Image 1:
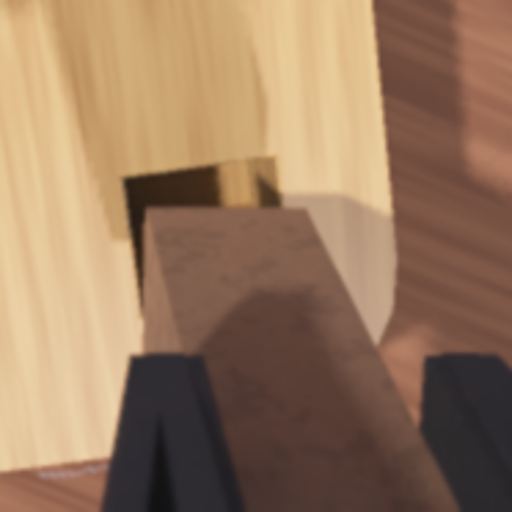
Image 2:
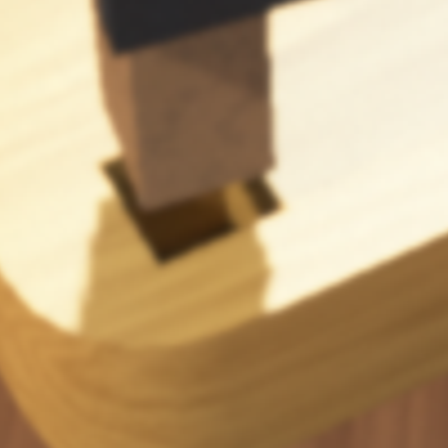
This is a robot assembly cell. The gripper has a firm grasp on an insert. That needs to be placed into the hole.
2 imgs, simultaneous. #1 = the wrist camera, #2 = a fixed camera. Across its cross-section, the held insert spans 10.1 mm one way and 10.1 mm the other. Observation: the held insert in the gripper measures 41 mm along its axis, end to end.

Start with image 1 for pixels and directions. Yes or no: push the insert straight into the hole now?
No. Twist the insert 9° anticlockwise, as seen from its back end. Then guide it straight in.
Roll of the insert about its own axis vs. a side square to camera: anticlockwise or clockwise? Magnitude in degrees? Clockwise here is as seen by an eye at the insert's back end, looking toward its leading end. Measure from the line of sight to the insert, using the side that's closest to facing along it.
clockwise, 19°
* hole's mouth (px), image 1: (208, 238)
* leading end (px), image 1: (223, 281)
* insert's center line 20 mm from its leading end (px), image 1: (290, 483)
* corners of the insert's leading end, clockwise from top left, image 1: (145, 208), (306, 208), (298, 353), (141, 353)
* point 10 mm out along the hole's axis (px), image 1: (233, 315)
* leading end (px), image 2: (188, 137)
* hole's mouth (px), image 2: (191, 186)
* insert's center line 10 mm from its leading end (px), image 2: (181, 53)
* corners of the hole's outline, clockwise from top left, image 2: (98, 163), (221, 109), (285, 208), (160, 265)
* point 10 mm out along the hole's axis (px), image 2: (184, 105)
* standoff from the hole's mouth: 6.1 mm
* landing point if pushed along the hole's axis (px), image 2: (192, 185)
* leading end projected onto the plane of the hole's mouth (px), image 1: (208, 237)
